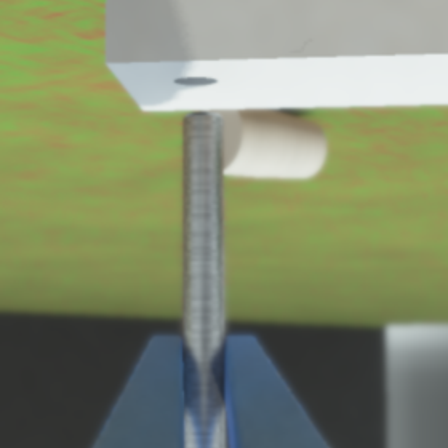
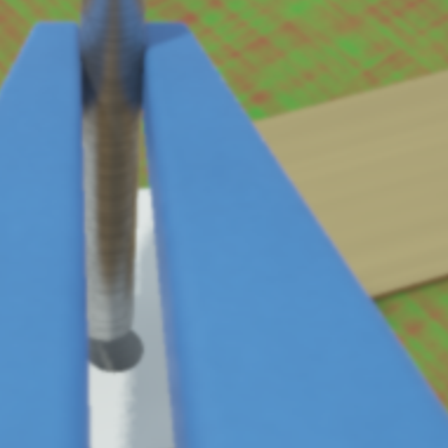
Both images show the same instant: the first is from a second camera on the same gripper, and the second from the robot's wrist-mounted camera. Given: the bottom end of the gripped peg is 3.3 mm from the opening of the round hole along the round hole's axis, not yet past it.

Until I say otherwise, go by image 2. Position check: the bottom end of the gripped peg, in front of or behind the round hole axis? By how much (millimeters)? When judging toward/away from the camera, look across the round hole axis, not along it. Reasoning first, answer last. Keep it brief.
Image 2: tip at (105, 321), round hole at (114, 348)
Image 1: tip at (203, 114), round hole at (196, 81)
Let g be the gap along the axis, d the offset away from image 2's camera, and s the offset to the right in image 2
s ≈ -0.7 mm
In image 2 it looks 1.9 mm out along the axis: 0.6 g + 0.8 d = 1.9
In image 1 it looks 3.2 mm out along the axis: 0.98 g + 0.2 d - 0.01 s = 3.2
Solving: g = 3.3 mm, d = -0.1 mm
So: 0.1 mm in front

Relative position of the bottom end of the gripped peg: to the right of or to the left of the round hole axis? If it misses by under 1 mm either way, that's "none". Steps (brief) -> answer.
Tip at (105, 321), round hole at (114, 348)
Gap along the axis ≈ 3.3 mm
Pushed straight in, it lands at (105, 348)
Its miss has a component of 9.2 px to the left
Scale that way ≈ 13.45 px/mm
Offset = 9.2 / 13.45 = 0.7 mm
So: none

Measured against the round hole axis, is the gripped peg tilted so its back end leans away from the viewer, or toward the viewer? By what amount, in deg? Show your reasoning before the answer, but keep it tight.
If it were straight, the gripped peg would be seen about 38° from end-on
It's seen about 38° from end-on
Its back end leans 38 - 38 = 0°
So: 0 degrees

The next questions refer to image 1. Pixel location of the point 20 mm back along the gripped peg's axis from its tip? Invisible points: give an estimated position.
(203, 319)

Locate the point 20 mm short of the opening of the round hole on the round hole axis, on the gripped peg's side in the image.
(196, 285)

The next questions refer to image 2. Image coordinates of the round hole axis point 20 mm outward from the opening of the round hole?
(119, 167)

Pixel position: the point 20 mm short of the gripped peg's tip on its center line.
(110, 134)

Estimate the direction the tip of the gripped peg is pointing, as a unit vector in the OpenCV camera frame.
[0.00, 0.76, 0.65]

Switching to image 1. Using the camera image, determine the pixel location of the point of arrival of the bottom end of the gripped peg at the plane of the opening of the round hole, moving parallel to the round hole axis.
(203, 81)
